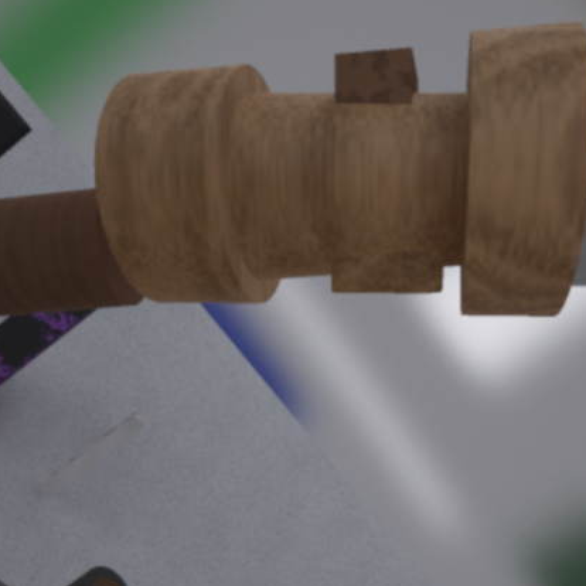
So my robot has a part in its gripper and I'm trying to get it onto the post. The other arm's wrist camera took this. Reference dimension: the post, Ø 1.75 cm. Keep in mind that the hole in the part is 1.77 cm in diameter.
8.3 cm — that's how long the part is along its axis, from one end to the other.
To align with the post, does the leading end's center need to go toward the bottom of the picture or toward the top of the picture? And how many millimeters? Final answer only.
down, 6.8 mm
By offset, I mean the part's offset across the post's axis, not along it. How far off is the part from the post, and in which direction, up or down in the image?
6.8 mm up
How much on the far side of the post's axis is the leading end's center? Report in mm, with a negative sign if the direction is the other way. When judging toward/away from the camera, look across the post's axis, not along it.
-5.0
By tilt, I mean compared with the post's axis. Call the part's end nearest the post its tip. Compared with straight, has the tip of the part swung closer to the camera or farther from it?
farther
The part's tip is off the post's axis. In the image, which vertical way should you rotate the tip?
Down
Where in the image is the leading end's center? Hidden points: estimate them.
(157, 194)
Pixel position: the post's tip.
(126, 246)
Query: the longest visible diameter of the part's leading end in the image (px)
230 px
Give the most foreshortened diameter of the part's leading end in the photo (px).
106 px
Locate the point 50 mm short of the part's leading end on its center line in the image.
(550, 179)
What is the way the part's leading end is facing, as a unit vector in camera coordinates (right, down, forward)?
[-0.98, -0.03, 0.21]
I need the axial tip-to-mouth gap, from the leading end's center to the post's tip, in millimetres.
8.1 mm
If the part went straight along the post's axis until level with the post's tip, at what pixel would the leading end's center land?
(101, 200)
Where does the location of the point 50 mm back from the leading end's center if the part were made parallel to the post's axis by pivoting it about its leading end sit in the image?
(541, 153)
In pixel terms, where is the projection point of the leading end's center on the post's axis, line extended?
(178, 242)
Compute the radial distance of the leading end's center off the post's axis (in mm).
8.4 mm
